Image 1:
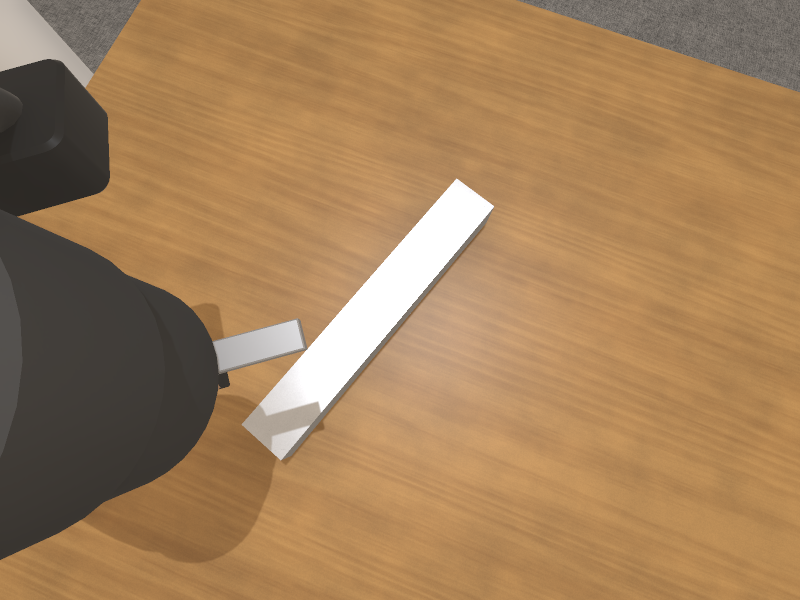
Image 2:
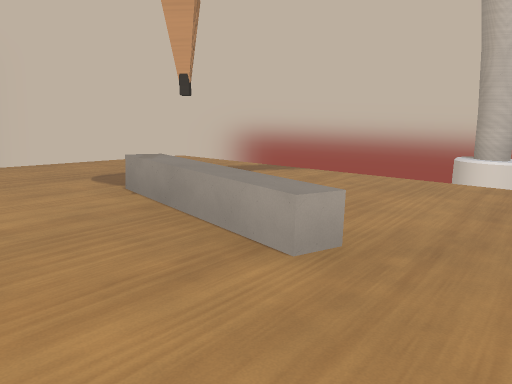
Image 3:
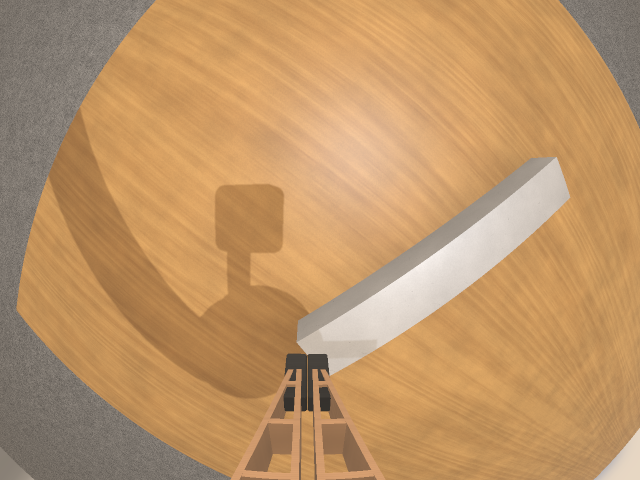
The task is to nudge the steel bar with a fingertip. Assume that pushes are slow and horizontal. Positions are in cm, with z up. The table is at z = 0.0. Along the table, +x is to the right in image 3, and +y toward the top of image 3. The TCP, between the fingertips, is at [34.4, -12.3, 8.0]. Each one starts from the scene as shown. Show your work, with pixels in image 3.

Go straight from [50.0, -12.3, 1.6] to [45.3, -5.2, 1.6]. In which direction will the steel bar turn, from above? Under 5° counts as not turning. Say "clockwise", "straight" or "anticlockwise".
Center of mass: [450, 258]
Path: [517, 288] to [477, 189]
Looking along the push, its line passes 3.9 cm right of the center of mass.
Pushing on the right turns it counterclockwise.
Answer: anticlockwise

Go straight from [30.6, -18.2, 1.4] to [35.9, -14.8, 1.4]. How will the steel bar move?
Center of mass: [450, 258]
Path: [255, 374] to [331, 334]
The line of the push goes through the center of mass.
That leaves almost no lever to turn it.
Answer: It slides along with almost no turn.

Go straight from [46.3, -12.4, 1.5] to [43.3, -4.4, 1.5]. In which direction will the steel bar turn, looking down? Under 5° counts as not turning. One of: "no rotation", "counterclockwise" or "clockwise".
Center of mass: [450, 258]
Path: [478, 293] to [450, 174]
Looking along the push, its line passes 1.6 cm right of the center of mass.
Pushing on the right turns it counterclockwise.
Answer: counterclockwise
